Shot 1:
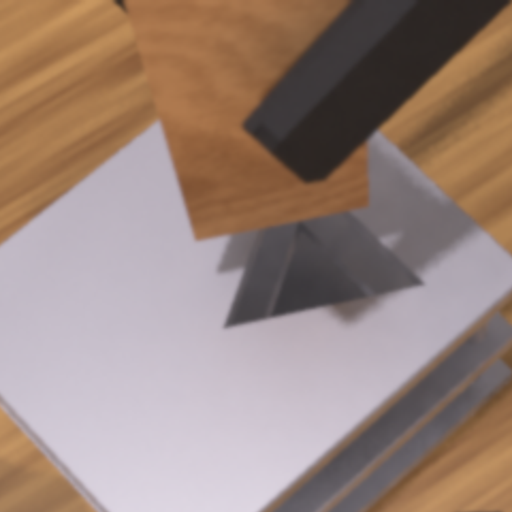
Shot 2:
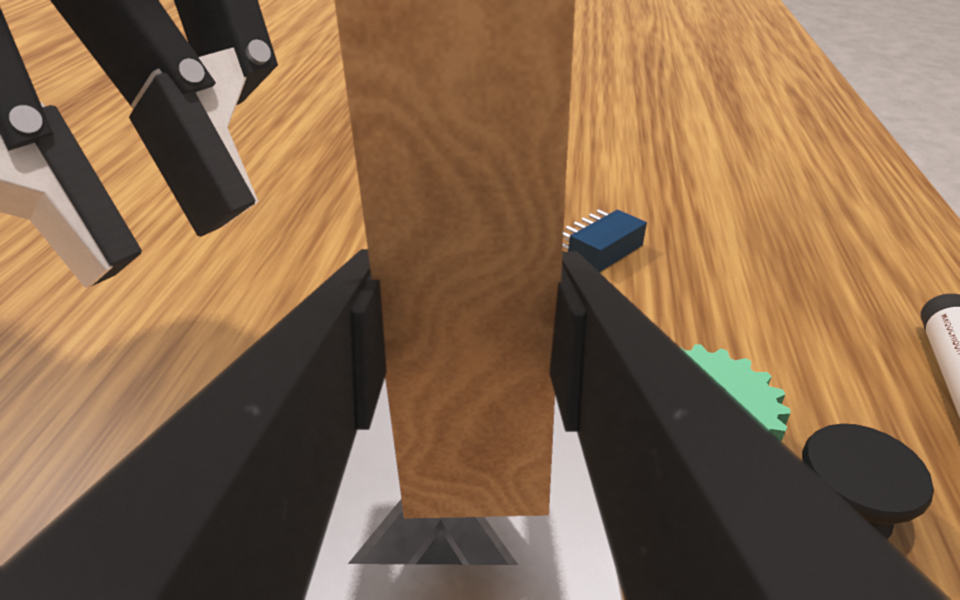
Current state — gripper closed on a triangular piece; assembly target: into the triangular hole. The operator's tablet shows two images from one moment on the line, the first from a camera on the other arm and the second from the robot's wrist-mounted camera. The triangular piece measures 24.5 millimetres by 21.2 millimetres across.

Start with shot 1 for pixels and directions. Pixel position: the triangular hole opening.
[312, 253]
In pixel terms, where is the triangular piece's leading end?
[272, 178]
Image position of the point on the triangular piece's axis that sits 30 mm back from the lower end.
[253, 58]
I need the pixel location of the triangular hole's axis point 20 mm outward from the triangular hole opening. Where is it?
[300, 185]
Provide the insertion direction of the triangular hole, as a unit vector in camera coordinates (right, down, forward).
[-0.02, 0.28, 0.96]
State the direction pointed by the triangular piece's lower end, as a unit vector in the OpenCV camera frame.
[-0.05, 0.25, 0.97]
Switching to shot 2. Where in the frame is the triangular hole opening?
[435, 523]
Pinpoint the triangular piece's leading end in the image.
[476, 483]
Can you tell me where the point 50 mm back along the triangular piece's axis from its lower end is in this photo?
[466, 240]
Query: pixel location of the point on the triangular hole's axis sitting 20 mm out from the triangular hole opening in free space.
[433, 449]
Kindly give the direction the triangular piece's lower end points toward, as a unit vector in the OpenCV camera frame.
[0.02, 0.81, 0.58]
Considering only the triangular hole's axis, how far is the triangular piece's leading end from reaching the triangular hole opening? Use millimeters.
12 mm
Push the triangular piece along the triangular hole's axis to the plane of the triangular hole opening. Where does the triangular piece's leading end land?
[475, 525]
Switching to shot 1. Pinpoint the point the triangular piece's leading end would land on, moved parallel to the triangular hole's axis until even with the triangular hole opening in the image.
[280, 218]
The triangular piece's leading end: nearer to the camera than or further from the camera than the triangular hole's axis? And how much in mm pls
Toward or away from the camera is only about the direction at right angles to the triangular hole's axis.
Further, 7 mm
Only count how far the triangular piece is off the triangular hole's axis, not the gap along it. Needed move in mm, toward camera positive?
7 mm
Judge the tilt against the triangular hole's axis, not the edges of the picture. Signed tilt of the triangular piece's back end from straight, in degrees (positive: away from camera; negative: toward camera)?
-2°
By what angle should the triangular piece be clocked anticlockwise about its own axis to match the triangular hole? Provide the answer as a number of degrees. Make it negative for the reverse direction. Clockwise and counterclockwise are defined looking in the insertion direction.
0
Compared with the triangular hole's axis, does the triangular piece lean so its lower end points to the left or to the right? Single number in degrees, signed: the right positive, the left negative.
-1
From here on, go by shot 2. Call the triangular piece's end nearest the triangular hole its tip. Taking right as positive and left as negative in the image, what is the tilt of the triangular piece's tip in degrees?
2°
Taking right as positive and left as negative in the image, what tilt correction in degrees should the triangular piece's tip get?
-2°
